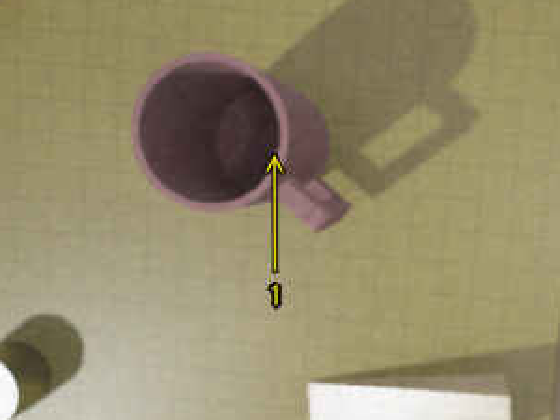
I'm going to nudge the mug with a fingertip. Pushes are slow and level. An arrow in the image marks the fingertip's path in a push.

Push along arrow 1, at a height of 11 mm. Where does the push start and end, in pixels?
From [275, 270] to [274, 156]

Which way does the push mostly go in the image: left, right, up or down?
up

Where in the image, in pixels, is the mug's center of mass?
[258, 147]

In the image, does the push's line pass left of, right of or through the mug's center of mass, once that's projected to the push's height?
Through it

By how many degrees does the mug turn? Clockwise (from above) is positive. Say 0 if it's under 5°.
0
